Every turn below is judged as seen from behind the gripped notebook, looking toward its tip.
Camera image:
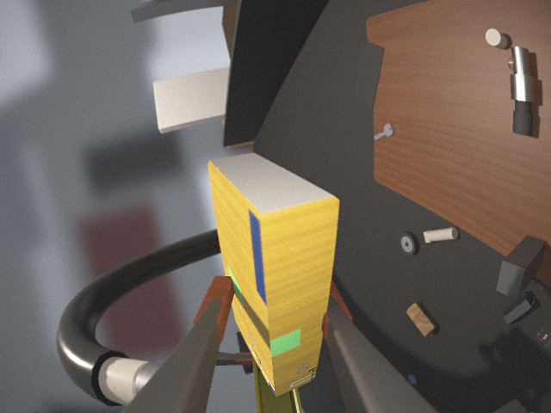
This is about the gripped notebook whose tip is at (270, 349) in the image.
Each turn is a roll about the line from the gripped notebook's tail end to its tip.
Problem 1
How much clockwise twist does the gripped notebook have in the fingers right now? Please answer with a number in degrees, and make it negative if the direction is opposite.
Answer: -24
